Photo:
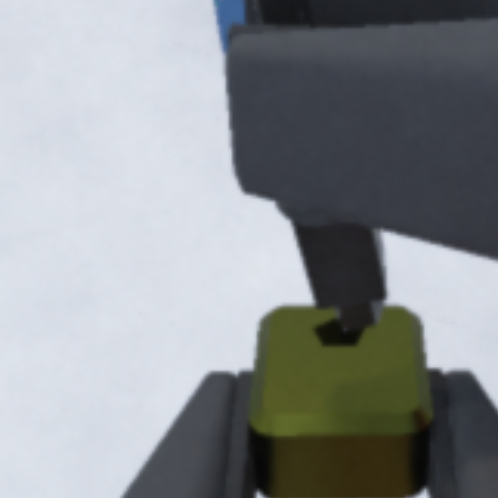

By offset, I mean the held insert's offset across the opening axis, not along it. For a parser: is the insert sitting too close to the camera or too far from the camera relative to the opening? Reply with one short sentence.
It is too close to the camera.
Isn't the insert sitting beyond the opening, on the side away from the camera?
No
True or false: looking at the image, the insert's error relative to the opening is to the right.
True
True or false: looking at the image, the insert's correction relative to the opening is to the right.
False
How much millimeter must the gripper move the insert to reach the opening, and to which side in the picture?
3.1 mm to the left
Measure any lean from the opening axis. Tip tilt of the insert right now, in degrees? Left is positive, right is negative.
-11°
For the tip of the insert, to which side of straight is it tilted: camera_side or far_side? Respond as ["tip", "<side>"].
["tip", "far_side"]
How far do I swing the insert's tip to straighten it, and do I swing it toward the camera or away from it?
4°, toward the camera
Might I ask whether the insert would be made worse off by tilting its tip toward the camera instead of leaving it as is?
No
